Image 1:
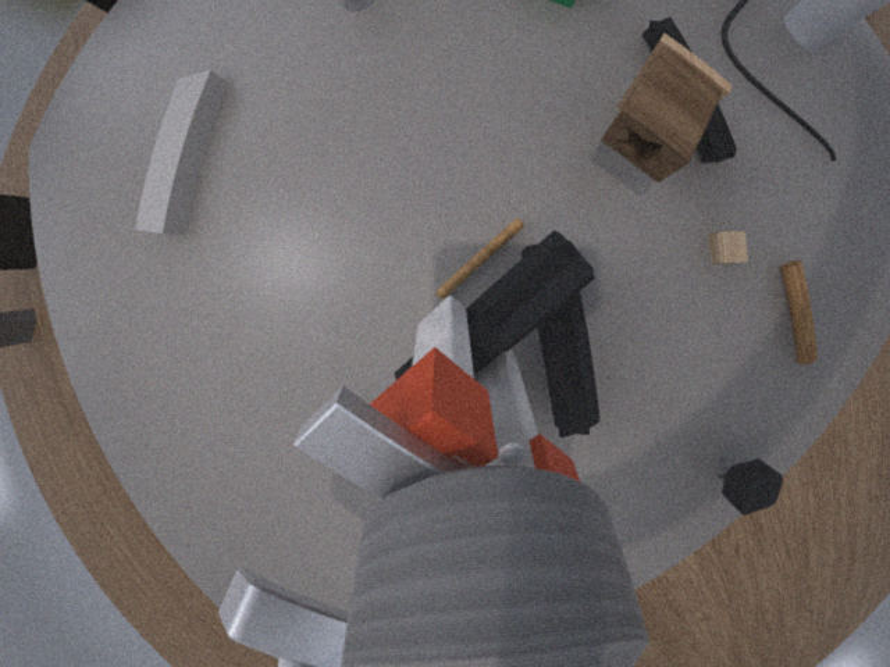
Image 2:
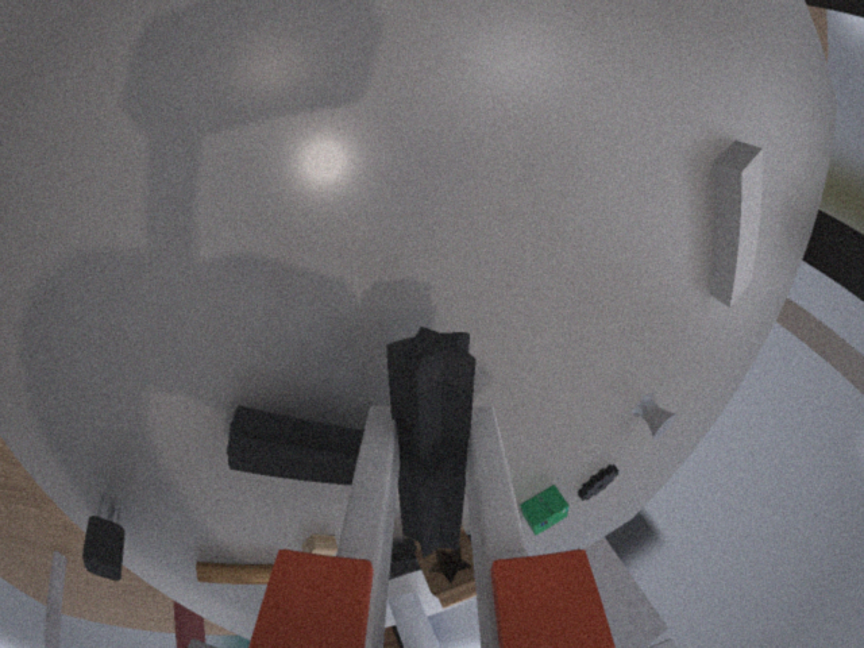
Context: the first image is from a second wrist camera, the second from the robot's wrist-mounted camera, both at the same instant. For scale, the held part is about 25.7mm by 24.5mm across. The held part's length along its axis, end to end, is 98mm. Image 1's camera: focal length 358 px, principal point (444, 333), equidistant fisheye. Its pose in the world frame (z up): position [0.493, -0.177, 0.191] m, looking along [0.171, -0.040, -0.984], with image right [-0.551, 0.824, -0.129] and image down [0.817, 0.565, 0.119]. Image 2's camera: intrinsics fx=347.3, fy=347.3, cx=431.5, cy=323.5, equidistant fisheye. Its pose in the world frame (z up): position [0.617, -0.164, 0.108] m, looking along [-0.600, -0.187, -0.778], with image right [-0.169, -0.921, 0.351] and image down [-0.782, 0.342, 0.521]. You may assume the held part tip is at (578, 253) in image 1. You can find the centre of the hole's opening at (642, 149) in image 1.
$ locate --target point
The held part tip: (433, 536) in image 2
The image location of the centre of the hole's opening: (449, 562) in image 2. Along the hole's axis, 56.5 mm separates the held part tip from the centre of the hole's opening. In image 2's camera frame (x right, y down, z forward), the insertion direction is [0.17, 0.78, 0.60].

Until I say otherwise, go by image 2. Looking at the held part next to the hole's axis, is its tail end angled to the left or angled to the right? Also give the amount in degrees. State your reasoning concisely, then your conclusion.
Leading end at (433, 536)
50 mm back along its center line: (433, 463)
If it were straight, that would be at (408, 493)
The difference has a component of 23.4 px to the right
At about 2.87 px/mm, that's 23.4 / 2.87 = 8.2 mm
Its tail end leans asin(8.2 / 50) = 9° that way, so its leading end points to the left
=> Right, 9 degrees
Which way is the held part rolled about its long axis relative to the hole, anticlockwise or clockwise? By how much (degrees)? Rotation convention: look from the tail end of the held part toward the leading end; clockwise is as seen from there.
Clockwise, 20 degrees
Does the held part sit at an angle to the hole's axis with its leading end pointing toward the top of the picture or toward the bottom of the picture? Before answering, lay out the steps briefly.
Leading end at (433, 536)
50 mm back along its center line: (433, 463)
If it were straight, that would be at (408, 493)
The difference has a component of 31.0 px toward the top of the picture
At about 2.52 px/mm, that's 31.0 / 2.52 = 12.3 mm
Its tail end leans asin(12.3 / 50) = 14° that way, so its leading end points toward the bottom of the picture
=> Down
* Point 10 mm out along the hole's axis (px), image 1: (632, 165)
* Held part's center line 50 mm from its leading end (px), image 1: (485, 332)
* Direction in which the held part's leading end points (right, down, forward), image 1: [0.70, -0.62, -0.34]
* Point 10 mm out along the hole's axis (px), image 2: (446, 559)
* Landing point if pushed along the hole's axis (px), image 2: (449, 562)
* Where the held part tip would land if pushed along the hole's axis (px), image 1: (642, 149)
